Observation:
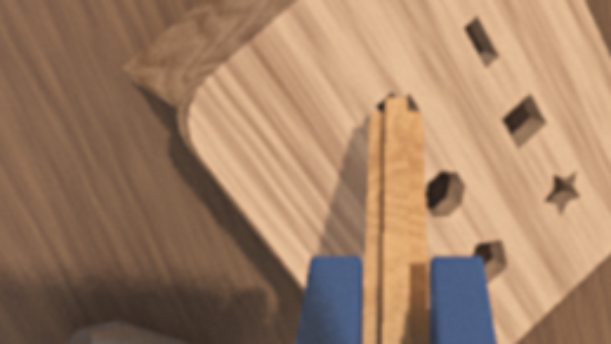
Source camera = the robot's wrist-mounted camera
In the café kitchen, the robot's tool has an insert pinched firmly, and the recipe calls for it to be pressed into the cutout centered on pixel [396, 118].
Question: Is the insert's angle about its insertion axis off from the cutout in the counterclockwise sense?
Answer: No.
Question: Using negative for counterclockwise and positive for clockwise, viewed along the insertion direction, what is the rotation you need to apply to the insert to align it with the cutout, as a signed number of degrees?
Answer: -29°
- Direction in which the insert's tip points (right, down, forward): [0.00, -0.68, 0.73]
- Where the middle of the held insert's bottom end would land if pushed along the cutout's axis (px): (354, 101)
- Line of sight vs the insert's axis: 31 degrees
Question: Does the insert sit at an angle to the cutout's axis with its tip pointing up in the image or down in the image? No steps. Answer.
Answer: Up
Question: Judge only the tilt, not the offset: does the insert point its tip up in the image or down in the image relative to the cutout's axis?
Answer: Up
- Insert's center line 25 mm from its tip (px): (396, 205)
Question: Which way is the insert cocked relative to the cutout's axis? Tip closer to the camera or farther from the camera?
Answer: Farther
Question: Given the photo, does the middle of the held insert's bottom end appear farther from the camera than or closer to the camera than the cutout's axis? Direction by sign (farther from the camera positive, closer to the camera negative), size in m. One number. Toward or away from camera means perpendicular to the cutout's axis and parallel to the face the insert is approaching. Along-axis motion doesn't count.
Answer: -0.0098
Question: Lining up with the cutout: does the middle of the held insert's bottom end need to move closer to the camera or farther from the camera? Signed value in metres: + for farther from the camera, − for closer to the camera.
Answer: 0.0098
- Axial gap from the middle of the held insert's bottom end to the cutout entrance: 0.0156 m
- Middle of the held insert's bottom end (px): (396, 120)
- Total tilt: 34 degrees
